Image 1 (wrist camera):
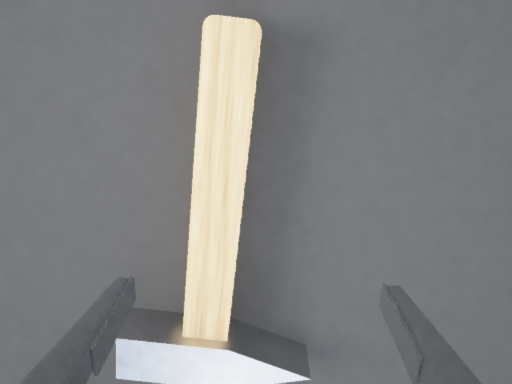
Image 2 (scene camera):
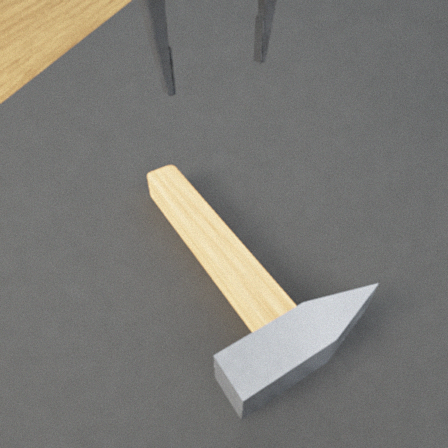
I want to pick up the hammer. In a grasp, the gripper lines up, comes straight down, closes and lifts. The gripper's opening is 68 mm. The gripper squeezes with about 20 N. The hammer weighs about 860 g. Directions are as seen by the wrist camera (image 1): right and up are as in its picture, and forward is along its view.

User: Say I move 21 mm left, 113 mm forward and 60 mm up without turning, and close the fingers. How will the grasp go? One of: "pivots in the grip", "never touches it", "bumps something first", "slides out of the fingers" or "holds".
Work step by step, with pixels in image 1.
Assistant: Open fingertips: [157, 132] and [280, 135]
Their height above the table: 15 mm
Way in: clear.
The fingers overlap it by 9 mm from their tips.
Width at the pads: 28 mm
Once gripped, the pads press on it about 5° from head-on.
Weight: about 860 g
Center of mass: [200, 336], 137 mm horizontally from the middle of where it's gripped
That's more twist than the pads can resist.
Answer: pivots in the grip
